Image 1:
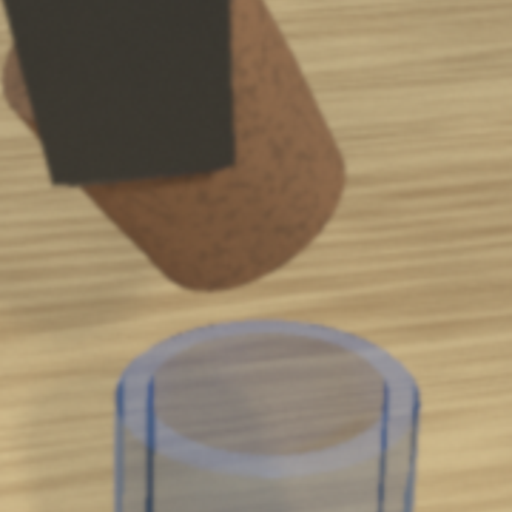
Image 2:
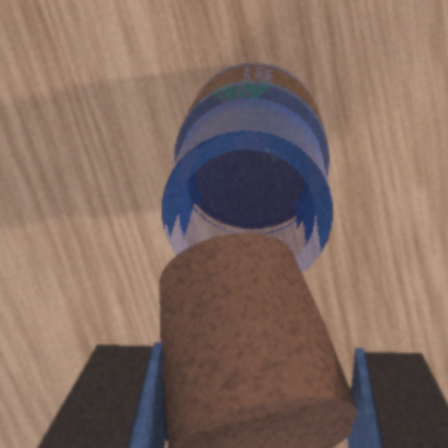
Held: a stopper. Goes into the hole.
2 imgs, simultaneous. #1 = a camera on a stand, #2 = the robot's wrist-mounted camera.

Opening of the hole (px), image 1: (268, 391)
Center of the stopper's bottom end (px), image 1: (250, 209)
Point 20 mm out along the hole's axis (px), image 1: (275, 192)
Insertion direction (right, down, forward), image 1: [-0.06, 0.94, 0.34]
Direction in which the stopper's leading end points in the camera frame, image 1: [0.41, 0.72, 0.56]
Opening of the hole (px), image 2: (246, 215)
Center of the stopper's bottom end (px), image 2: (227, 276)
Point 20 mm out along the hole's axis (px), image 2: (242, 271)
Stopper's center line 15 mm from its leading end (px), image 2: (250, 374)
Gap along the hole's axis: 17.3 mm
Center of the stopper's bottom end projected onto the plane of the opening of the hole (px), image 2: (234, 227)
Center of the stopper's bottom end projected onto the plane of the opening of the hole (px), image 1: (245, 379)
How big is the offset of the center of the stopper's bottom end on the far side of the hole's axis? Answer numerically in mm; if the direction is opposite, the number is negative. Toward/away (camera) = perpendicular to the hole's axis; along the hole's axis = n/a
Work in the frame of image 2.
2.3
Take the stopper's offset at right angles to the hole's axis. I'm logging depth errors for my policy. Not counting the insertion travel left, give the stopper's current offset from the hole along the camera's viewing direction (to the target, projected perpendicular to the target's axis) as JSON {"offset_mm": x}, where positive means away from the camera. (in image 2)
{"offset_mm": 2.3}
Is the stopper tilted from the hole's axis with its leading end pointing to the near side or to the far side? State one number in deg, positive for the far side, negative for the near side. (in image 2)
-29
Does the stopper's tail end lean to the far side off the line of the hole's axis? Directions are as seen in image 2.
Yes
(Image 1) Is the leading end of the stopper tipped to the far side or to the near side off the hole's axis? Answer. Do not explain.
Far side
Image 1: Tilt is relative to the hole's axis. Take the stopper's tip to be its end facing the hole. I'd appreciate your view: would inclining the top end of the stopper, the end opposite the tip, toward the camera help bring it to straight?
No
